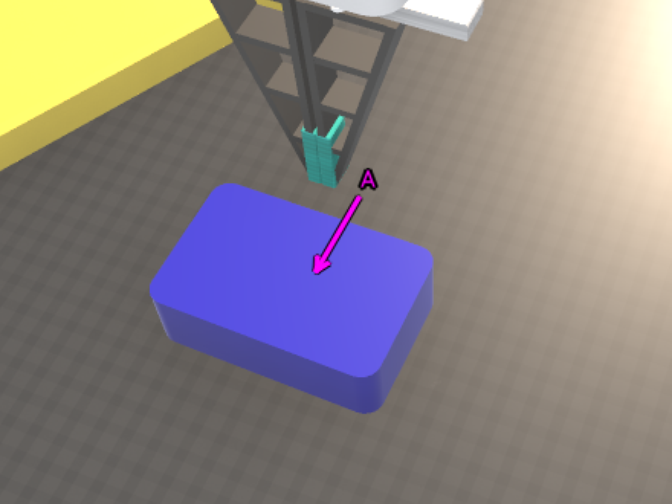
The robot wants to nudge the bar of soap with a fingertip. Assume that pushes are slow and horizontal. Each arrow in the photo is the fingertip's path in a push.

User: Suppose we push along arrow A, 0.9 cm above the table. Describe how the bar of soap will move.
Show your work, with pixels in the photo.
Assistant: The push goes from (358, 197) to (316, 270).
In the photo, it goes mostly down.
The center of mass is at (295, 294). Projected to the push's height, it's at (296, 300).
The push's line passes through the center of mass.
Pushing down, through the center of mass, slides it with almost no turn.
Answer: It slides along with almost no turn.
